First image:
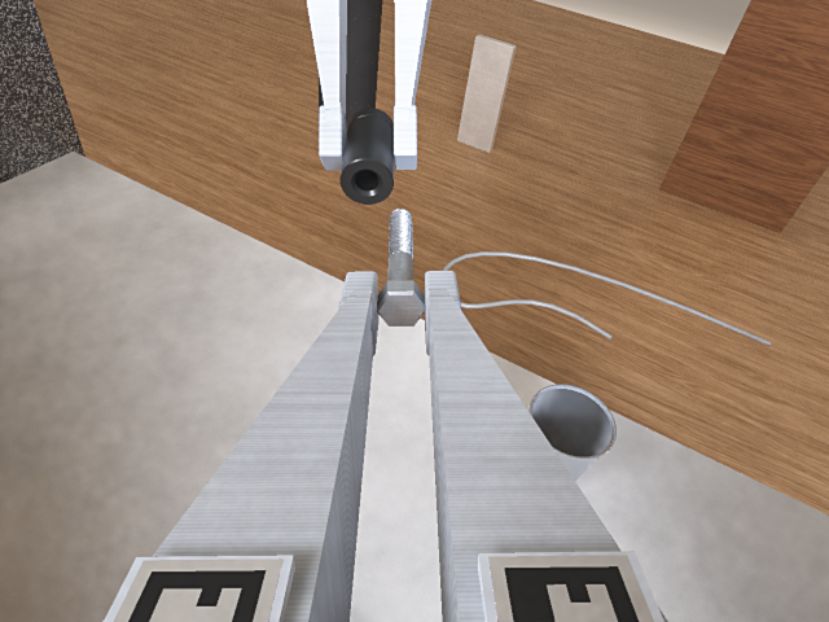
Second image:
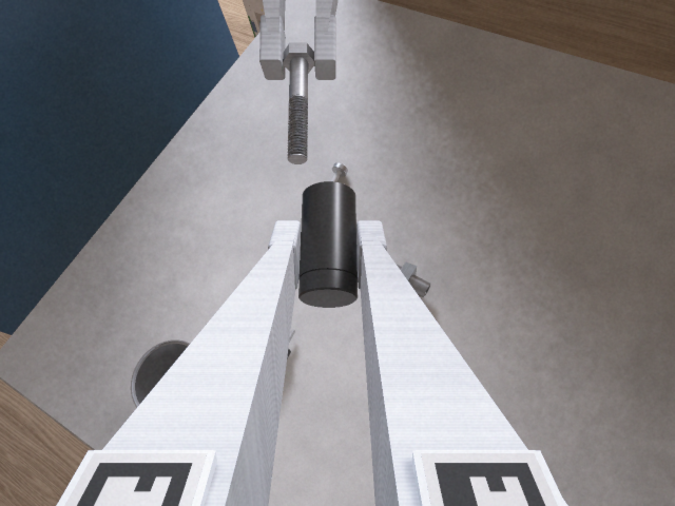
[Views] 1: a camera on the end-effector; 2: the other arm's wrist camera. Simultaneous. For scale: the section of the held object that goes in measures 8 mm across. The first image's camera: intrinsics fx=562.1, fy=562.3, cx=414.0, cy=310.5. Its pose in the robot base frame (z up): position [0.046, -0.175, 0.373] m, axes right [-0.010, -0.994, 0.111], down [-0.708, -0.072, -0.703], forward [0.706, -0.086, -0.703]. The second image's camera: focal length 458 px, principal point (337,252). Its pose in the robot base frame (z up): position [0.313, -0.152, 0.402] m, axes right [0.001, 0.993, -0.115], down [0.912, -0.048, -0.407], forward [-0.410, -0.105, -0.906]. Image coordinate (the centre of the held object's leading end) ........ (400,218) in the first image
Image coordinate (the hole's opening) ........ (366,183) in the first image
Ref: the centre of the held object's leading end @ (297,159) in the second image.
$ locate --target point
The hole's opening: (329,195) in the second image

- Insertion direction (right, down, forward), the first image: [-0.01, -0.71, 0.70]
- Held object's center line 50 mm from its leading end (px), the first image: (401,307)
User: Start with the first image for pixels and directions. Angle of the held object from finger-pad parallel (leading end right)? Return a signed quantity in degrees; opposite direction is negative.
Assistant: -1
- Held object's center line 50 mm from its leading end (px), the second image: (299,55)
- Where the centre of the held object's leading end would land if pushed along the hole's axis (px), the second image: (295,199)
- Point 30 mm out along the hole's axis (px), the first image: (362,233)
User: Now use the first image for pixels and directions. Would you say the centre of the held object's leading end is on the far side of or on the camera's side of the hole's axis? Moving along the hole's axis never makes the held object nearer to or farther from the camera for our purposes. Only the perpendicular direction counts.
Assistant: Far side
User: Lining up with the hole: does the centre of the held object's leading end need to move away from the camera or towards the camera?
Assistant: Towards
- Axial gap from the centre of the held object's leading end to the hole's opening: 18 mm
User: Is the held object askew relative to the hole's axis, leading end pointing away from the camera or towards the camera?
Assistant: Away
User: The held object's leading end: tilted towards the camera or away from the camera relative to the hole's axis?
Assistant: Away
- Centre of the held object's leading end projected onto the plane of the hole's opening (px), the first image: (401,189)
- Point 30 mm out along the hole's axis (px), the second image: (329,130)
